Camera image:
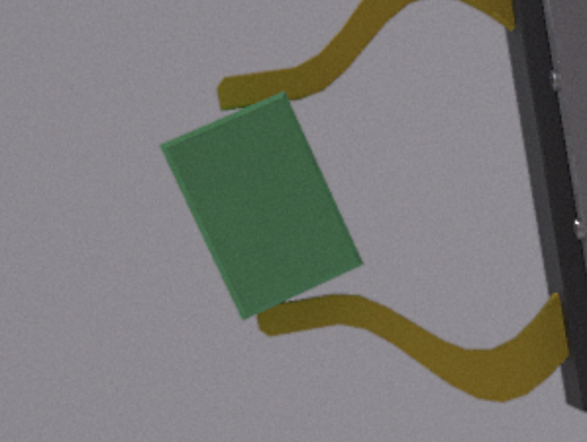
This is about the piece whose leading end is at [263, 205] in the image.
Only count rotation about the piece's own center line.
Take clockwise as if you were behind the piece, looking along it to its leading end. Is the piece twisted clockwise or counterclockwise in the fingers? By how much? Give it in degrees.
Clockwise, 15°
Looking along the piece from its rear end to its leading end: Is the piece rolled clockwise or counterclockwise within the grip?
Clockwise
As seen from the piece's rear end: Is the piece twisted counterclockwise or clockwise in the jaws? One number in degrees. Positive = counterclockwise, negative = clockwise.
-15
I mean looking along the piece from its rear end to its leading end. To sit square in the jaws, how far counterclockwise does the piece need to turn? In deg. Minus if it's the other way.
15
